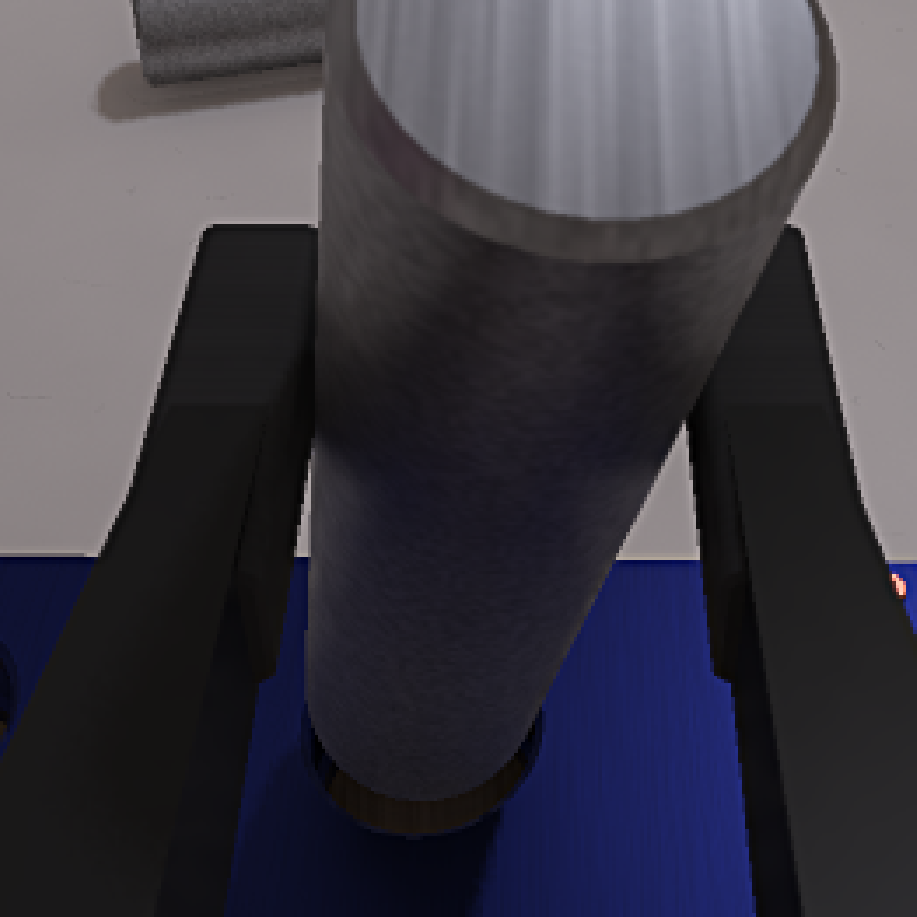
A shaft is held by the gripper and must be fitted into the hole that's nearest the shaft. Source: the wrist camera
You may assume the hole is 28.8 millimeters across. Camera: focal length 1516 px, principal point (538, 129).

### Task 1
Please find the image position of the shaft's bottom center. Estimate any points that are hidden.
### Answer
(422, 680)
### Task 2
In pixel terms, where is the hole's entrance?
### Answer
(422, 721)
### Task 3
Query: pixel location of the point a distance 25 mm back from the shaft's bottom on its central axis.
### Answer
(438, 616)
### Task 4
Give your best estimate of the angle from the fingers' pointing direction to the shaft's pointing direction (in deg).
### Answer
71
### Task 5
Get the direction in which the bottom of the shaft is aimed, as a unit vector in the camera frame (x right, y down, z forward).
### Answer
[-0.13, 0.57, 0.81]
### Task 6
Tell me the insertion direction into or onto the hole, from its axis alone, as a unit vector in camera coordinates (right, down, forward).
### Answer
[0.00, 0.82, 0.58]
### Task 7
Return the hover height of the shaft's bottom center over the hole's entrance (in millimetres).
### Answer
10.7
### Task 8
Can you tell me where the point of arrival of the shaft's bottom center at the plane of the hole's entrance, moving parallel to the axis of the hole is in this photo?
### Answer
(426, 731)
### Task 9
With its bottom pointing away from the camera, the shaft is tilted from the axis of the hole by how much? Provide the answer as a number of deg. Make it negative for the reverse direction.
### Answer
20
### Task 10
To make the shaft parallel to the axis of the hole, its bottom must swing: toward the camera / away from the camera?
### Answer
Toward
